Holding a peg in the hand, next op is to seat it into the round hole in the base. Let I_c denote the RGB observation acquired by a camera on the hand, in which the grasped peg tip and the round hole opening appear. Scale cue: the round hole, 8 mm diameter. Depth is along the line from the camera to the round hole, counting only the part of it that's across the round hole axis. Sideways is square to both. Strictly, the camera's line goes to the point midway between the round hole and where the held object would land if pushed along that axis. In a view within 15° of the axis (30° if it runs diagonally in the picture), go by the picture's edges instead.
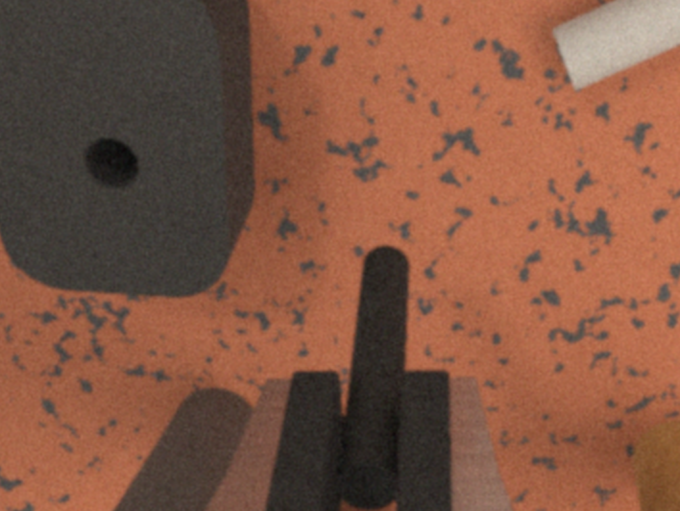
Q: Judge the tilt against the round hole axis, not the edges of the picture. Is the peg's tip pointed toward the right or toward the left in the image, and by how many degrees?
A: Toward the left, 2°
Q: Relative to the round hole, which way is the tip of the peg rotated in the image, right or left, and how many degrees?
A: Left, 2 degrees
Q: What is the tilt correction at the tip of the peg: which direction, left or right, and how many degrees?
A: Right, 2°
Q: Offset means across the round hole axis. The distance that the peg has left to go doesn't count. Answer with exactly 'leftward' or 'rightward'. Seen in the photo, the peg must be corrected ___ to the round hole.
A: leftward
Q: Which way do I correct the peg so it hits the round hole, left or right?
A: left
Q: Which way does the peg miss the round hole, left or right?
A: right
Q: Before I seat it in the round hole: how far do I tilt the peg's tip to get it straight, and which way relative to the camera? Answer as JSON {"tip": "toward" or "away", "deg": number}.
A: {"tip": "away", "deg": 4}
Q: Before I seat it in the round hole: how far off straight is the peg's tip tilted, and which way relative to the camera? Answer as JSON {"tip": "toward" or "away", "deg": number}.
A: {"tip": "toward", "deg": 4}
